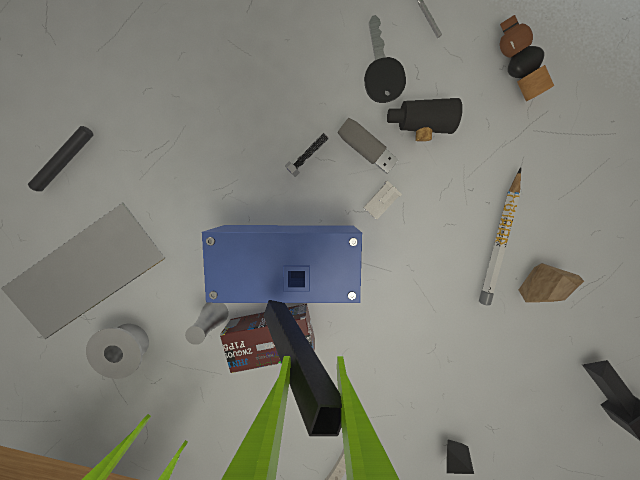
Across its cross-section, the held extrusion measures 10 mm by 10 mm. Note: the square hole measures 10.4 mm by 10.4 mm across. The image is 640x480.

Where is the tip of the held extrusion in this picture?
(274, 309)

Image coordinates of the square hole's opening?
(296, 279)

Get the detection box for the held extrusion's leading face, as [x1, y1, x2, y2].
[263, 299, 285, 319]

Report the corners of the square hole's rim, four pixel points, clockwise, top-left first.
(287, 271), (304, 271), (304, 287), (288, 287)

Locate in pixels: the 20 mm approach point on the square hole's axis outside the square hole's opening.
(293, 290)

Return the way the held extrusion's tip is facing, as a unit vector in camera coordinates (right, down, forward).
[-0.34, -0.16, 0.92]

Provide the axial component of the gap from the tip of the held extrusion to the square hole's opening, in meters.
0.0157 m

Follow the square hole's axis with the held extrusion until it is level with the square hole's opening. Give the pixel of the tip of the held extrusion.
(278, 299)

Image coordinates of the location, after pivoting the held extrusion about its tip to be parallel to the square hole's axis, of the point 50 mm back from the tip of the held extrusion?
(254, 361)

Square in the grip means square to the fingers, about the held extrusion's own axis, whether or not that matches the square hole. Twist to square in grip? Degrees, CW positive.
-19°

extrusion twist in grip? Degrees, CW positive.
+19°

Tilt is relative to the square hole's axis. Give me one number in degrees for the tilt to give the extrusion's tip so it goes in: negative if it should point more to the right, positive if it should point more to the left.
-19°

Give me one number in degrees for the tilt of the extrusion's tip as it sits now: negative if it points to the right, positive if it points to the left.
+19°

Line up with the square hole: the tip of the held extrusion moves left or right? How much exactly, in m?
Right, 0.0066 m

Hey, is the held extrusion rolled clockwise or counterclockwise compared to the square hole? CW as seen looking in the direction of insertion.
Clockwise

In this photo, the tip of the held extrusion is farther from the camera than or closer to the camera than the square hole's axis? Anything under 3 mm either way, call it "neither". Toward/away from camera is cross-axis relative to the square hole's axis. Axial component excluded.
Farther

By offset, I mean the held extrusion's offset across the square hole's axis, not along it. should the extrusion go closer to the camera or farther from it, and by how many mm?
closer to the camera, 15.7 mm

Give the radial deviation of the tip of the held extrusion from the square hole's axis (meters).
0.0170 m
